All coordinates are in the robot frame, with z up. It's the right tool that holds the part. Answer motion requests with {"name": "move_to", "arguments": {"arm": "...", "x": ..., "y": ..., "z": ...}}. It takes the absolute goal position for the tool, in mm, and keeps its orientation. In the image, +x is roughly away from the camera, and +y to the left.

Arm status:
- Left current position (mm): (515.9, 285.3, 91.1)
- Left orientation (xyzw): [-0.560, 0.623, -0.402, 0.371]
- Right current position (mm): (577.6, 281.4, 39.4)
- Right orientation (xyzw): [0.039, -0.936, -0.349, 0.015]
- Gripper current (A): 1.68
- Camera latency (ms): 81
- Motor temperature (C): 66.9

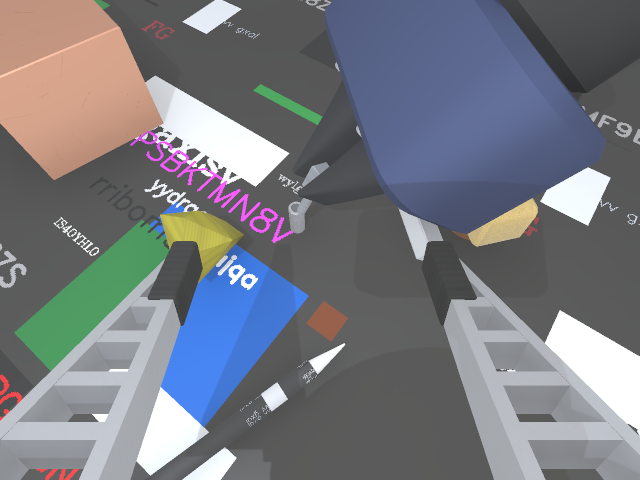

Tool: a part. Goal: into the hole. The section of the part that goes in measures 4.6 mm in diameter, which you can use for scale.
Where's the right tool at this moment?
(577.6, 281.4, 39.4)

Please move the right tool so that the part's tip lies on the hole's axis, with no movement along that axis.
{"name": "move_to", "arguments": {"arm": "right", "x": 580.8, "y": 283.6, "z": 39.4}}

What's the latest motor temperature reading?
66.9 C
